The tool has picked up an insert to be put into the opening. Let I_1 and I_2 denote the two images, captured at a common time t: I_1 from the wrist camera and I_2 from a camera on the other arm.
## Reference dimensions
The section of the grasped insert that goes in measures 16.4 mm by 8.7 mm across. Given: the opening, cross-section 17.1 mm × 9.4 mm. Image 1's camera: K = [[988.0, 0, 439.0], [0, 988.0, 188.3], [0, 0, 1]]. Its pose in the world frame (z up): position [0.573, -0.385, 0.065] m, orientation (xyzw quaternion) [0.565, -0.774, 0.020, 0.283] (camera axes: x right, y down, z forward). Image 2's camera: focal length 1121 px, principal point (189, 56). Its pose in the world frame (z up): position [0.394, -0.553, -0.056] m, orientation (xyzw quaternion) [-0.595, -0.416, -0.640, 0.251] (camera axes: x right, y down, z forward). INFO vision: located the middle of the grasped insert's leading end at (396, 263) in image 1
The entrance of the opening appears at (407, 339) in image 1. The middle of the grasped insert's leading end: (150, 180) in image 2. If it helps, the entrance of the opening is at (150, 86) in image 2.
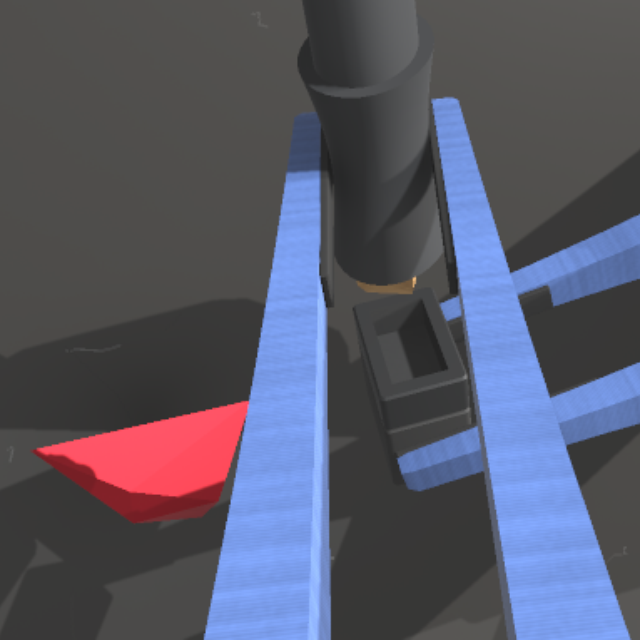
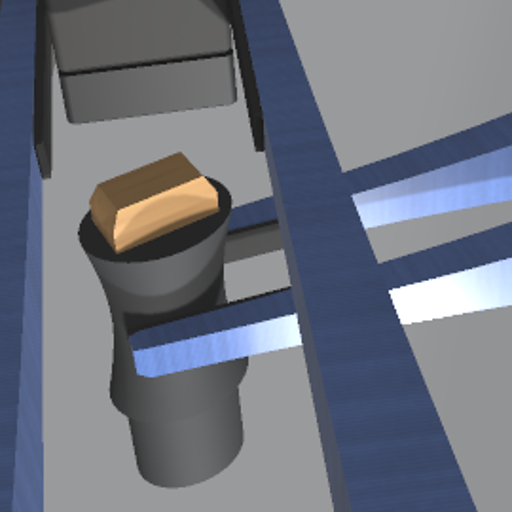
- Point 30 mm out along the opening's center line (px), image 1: (389, 201)
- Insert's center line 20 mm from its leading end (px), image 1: (382, 163)
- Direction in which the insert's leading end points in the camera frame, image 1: [0.08, 0.77, 0.63]
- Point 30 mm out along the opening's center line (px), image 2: (174, 253)
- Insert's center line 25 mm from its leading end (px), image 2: (169, 307)
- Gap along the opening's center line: 15.7 mm
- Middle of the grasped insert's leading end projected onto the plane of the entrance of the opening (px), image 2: (136, 88)
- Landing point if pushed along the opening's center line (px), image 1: (405, 330)
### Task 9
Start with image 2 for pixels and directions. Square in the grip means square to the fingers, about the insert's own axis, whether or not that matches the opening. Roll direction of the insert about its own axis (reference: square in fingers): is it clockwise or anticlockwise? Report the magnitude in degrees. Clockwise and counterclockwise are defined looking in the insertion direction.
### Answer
12.7° clockwise
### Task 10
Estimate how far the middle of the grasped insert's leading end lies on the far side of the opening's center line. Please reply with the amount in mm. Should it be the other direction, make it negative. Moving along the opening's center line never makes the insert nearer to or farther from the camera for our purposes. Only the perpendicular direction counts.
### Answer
-0.1
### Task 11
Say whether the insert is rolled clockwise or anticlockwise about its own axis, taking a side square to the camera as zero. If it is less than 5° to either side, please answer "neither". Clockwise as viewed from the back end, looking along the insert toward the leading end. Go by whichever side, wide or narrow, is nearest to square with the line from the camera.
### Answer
Clockwise
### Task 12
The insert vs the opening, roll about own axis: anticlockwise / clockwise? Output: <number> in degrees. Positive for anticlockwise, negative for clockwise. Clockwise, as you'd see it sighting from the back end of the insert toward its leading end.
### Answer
-23.1
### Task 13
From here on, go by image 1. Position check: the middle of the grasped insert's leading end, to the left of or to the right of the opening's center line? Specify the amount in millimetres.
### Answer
0.2 mm left
